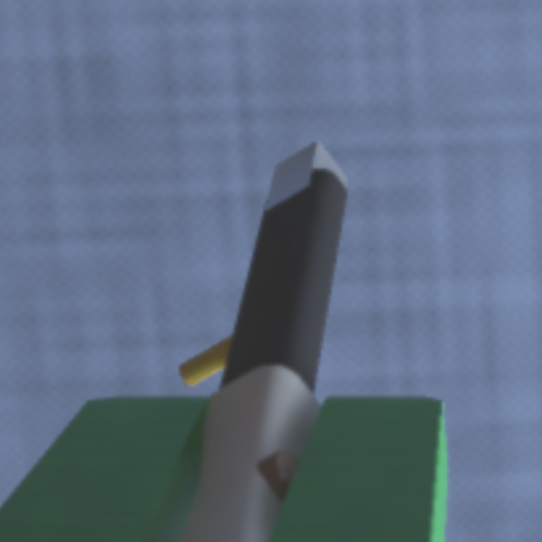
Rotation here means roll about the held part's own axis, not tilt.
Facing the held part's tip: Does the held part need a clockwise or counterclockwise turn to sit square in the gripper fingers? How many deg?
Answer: Counterclockwise, 30.2°
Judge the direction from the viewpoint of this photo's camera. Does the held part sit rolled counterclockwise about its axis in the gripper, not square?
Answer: Yes
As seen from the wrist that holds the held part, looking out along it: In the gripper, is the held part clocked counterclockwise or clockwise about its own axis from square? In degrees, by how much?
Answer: Counterclockwise, 30.2°
